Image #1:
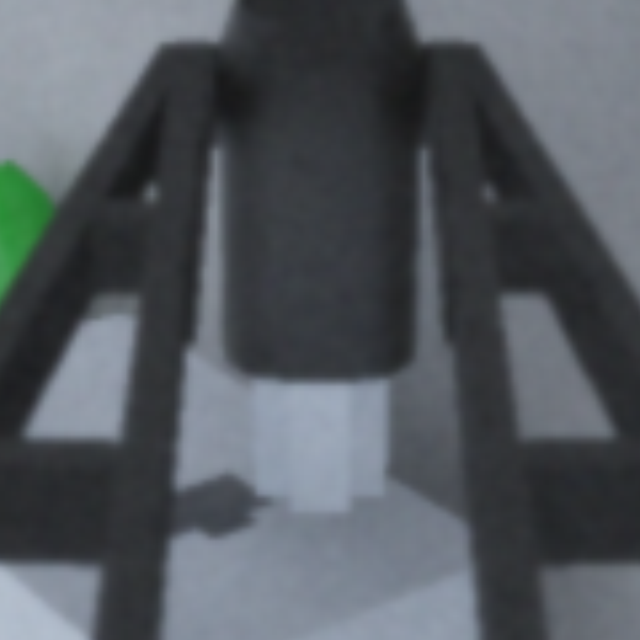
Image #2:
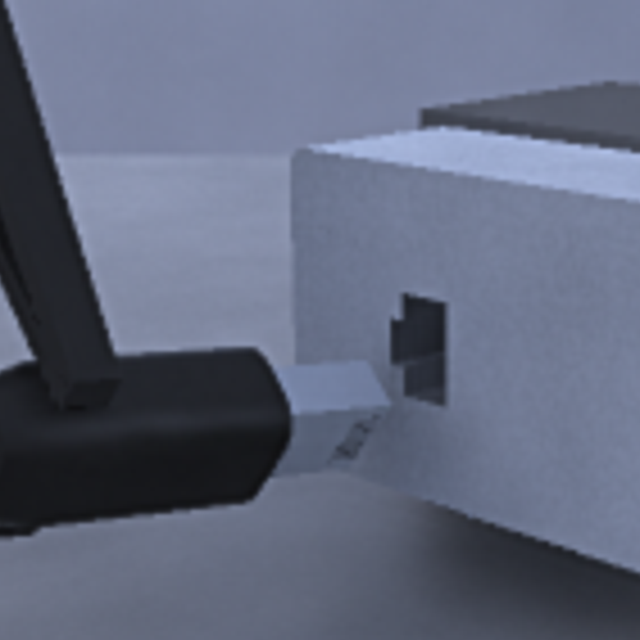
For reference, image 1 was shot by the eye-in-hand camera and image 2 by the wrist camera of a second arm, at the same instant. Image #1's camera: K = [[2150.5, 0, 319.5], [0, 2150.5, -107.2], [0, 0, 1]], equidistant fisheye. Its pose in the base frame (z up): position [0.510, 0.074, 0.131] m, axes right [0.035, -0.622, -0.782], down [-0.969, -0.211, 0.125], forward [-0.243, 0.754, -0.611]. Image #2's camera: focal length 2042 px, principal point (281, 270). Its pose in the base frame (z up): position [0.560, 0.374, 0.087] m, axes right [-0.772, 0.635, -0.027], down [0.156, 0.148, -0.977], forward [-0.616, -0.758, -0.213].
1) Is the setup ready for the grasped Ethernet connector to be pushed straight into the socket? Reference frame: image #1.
Not yet. Tilt the grasped Ethernet connector's back end 2° right and 8° farther from the camera, pivoting on its tip. Turn it 38° counterclockwise, as seen from its back end. Move the grasped Ethernet connector 11 mm left. Then slide it straight in.
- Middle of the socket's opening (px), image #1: (200, 505)
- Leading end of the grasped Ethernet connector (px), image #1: (320, 476)
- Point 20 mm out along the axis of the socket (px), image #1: (203, 310)
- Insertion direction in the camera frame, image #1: [-0.03, 0.97, 0.24]
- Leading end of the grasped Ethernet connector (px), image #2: (359, 415)
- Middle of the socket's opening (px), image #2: (424, 350)
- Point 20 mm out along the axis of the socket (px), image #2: (286, 383)
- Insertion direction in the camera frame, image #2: [0.77, -0.16, 0.62]
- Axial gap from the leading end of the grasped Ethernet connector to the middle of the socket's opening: 4 mm
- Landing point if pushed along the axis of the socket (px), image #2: (383, 408)
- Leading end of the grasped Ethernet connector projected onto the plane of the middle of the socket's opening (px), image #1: (318, 511)
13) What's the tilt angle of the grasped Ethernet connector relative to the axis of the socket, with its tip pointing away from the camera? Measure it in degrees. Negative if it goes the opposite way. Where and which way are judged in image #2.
-2
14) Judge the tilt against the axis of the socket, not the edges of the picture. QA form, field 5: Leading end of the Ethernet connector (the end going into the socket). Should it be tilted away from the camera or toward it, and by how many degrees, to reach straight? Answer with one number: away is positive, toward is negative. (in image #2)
2°
